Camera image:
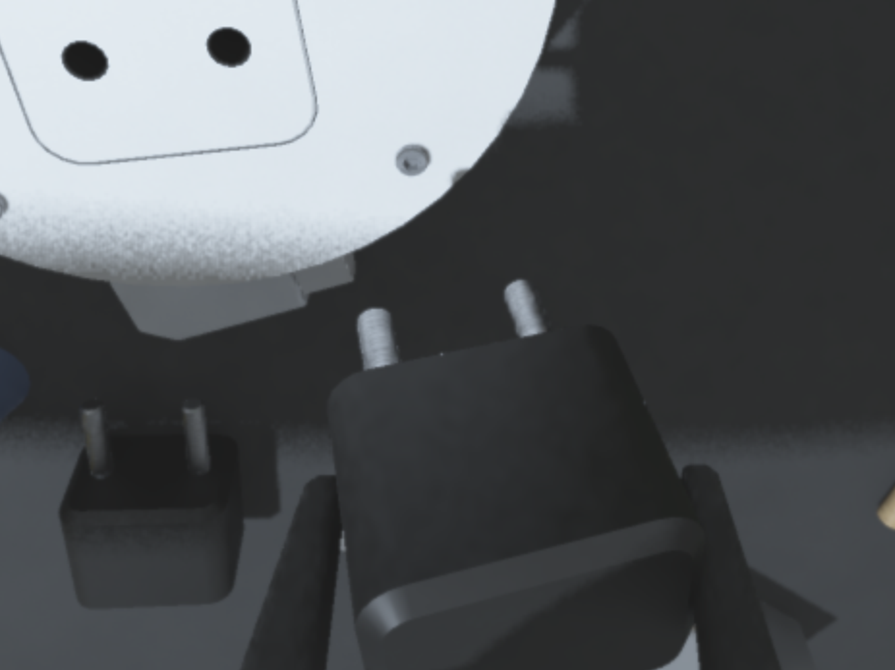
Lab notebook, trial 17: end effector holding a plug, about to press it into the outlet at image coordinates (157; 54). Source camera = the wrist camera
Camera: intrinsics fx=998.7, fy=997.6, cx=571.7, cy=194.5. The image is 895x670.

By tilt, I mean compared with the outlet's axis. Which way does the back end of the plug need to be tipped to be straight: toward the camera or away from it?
The back end needs to be tipped toward the camera.

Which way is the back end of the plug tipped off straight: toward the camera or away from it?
The back end is tipped away from the camera.

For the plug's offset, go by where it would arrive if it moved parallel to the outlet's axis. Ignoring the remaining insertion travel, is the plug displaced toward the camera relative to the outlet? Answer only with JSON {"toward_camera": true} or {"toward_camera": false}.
{"toward_camera": false}

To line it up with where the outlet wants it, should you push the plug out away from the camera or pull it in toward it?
Pull in

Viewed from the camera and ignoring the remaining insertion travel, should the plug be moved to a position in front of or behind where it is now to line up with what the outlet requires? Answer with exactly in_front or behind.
in_front

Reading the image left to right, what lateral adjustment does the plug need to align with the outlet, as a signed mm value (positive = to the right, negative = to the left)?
-42 mm

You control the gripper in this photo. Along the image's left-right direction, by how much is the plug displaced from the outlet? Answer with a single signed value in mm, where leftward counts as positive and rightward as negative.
-42 mm

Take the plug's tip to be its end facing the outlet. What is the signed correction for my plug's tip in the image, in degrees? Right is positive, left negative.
10°

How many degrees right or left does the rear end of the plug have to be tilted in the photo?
10° left.
